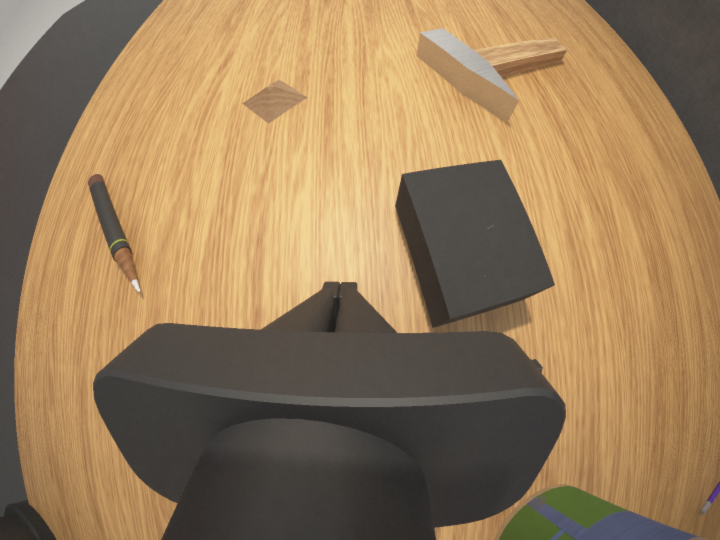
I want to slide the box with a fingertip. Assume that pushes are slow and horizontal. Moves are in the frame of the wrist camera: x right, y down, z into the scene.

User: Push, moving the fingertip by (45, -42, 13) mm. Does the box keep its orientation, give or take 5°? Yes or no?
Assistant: No

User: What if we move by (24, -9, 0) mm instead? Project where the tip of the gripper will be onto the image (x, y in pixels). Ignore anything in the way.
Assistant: (385, 280)
